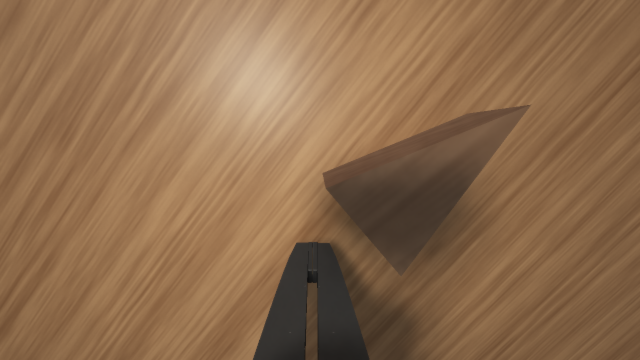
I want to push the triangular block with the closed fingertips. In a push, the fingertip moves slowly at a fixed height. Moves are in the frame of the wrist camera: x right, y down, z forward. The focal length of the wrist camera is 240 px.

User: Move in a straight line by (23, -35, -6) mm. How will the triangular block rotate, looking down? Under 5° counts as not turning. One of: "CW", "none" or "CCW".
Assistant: CW
